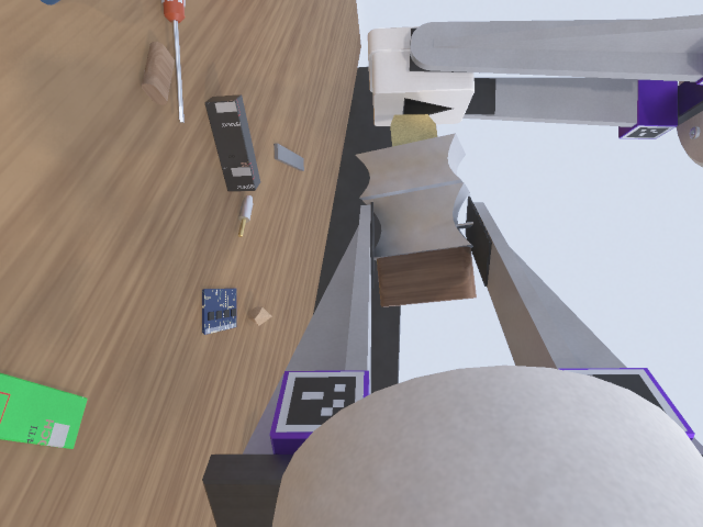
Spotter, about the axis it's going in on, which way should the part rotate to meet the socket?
Clockwise
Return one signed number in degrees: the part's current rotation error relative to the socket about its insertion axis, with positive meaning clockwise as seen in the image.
-18
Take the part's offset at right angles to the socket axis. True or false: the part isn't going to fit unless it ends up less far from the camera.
False
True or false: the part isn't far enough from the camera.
True
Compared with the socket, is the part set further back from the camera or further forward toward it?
Further forward
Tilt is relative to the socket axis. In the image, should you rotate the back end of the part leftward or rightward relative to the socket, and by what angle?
Leftward, 4°
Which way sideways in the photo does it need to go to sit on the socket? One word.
right
